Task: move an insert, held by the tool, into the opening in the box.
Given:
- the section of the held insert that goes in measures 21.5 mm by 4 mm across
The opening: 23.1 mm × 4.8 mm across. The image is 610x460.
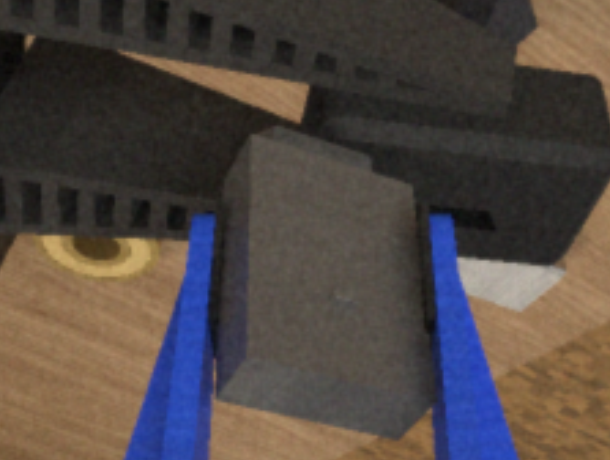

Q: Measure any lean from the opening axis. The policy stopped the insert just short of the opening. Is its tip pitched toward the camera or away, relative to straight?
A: Its tip is pitched away from the camera.
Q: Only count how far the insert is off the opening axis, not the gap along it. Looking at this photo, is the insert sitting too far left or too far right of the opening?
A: It's sitting too far left.
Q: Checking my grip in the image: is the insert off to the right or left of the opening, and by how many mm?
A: Left, 18 mm
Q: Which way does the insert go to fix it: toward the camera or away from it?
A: Away from the camera, 18 mm.
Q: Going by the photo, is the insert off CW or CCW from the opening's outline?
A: It's off 15.2° CW.
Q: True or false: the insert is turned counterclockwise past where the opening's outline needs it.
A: False
